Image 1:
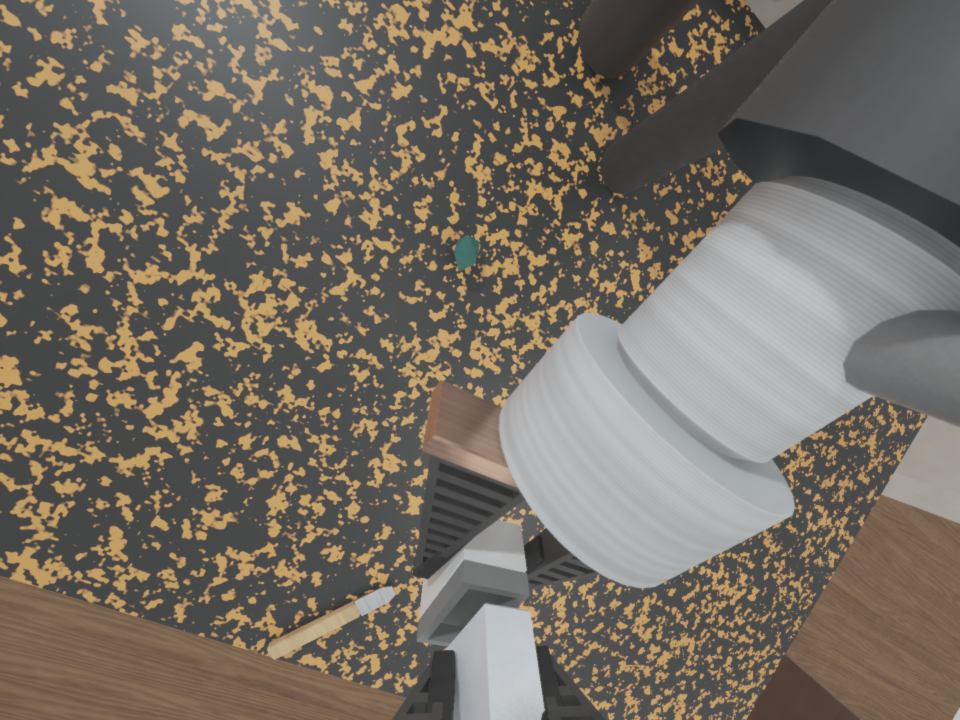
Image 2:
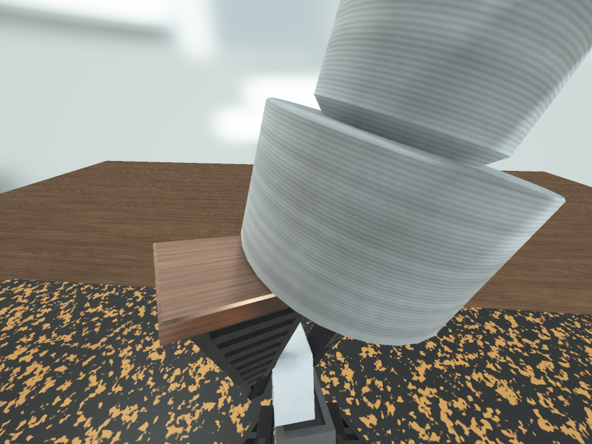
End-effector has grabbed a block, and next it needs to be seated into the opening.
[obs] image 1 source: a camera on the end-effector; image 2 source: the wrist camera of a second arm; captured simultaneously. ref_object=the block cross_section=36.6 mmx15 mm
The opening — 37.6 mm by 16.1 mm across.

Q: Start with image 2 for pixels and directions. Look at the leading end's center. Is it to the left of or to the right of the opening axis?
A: Left

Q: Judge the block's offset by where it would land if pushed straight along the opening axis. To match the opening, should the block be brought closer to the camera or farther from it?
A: Farther

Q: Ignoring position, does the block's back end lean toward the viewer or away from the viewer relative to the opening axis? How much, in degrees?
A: 1 degree toward

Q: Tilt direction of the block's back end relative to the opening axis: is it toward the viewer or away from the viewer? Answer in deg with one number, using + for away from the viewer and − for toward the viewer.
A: -1

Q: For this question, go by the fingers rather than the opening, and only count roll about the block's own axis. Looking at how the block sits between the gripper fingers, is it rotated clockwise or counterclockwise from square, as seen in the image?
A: Clockwise

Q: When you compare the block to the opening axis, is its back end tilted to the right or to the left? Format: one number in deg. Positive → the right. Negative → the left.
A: -1
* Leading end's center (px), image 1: (482,632)
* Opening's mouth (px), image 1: (469,620)
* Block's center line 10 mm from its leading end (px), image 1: (484,671)
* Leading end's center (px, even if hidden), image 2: (289,385)
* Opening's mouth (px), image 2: (297,389)
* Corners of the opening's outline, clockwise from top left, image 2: (277,364), (306,360), (325,424), (284,431)
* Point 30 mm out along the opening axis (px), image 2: (296,325)
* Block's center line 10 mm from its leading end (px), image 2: (288,364)
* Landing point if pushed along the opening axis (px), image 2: (289,393)
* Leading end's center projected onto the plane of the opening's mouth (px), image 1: (482,620)
